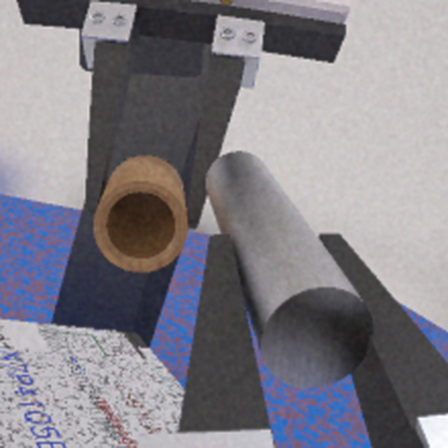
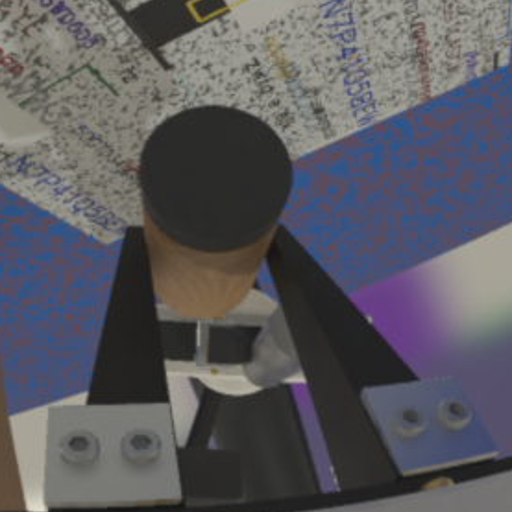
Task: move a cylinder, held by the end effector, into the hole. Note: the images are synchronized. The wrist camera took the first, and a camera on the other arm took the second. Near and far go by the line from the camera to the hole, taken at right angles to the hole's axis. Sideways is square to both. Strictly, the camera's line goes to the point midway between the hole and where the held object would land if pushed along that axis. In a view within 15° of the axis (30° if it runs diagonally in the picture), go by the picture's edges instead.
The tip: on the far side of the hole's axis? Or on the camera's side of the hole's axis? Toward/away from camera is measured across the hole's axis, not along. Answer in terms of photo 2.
Camera's side
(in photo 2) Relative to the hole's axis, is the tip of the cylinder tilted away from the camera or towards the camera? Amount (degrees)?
5° towards
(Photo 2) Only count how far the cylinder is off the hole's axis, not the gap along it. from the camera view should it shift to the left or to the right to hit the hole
to the left
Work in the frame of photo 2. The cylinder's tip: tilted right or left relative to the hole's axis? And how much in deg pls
0°
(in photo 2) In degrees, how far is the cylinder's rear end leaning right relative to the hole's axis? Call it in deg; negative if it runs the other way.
0
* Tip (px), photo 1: (237, 182)
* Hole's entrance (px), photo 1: (140, 227)
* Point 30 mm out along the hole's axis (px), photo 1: (136, 259)
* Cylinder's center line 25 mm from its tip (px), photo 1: (251, 209)
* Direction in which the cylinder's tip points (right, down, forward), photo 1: [-0.13, -0.36, 0.92]
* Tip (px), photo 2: (306, 326)
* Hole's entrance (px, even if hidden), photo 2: (201, 267)
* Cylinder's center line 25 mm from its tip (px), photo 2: (291, 341)
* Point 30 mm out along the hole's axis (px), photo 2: (196, 300)
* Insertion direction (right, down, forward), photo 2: [0.01, -0.41, -0.91]
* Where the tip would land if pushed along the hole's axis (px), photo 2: (308, 323)
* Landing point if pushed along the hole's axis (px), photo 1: (236, 180)
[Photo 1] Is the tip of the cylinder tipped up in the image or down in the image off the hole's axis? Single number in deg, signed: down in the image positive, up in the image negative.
-4
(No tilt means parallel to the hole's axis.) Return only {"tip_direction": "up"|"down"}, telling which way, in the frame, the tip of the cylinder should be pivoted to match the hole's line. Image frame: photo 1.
{"tip_direction": "down"}
